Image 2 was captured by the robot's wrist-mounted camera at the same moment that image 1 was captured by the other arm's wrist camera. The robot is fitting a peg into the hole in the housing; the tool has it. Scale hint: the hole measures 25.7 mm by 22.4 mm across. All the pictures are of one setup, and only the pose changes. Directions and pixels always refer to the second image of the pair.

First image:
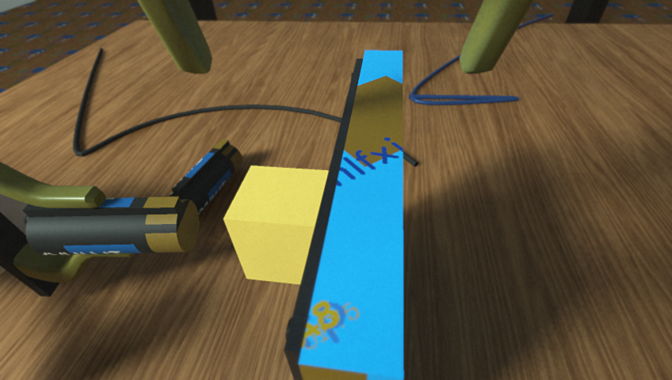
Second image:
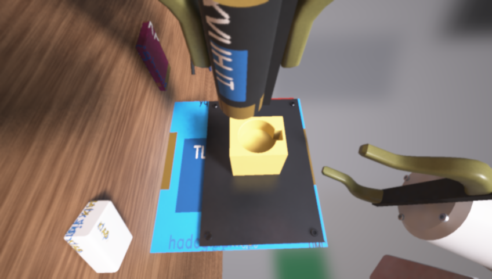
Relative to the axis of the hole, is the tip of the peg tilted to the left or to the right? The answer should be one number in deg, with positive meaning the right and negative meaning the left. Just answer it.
-2
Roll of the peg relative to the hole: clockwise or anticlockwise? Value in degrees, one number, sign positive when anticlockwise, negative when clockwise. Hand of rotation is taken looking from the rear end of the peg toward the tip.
-2
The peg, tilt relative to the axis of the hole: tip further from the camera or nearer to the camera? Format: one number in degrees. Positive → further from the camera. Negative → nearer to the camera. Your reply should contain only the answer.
9
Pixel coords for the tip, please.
(240, 99)
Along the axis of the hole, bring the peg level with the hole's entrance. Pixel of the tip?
(241, 130)
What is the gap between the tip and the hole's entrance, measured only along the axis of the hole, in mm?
28 mm

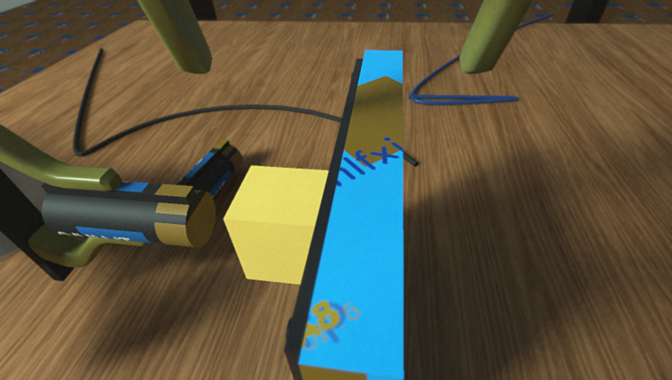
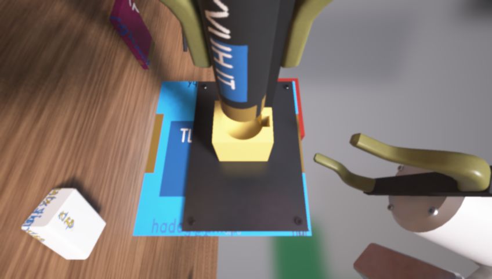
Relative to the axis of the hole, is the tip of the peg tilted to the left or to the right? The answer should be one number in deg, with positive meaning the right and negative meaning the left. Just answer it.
0
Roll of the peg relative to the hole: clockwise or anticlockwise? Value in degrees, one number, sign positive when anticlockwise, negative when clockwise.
0
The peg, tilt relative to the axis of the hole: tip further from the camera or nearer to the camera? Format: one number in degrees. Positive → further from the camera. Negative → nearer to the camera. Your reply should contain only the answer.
0
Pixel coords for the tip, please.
(242, 102)
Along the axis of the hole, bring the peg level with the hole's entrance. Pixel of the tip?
(242, 120)
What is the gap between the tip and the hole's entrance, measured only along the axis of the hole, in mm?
18 mm
